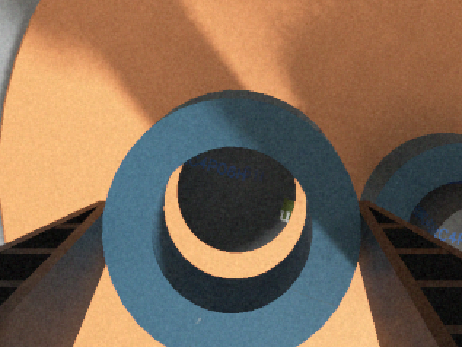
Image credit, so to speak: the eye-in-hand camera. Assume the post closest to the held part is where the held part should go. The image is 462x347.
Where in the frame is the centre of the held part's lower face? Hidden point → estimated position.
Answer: x=235, y=204
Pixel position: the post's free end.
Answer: x=236, y=191
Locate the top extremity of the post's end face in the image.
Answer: x=236, y=130
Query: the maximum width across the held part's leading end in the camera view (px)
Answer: 234 px
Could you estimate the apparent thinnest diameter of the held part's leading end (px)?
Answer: 226 px
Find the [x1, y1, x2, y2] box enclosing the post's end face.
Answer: [177, 131, 295, 252]
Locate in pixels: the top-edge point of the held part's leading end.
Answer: x=235, y=89
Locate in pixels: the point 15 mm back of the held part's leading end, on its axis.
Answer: x=232, y=225
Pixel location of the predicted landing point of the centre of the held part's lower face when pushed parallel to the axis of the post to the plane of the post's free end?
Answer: x=236, y=196
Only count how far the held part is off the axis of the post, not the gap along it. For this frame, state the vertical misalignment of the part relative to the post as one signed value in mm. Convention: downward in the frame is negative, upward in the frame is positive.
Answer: -1.1 mm
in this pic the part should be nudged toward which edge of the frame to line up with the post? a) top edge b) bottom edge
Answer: a
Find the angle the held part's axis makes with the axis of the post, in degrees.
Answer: 0 degrees
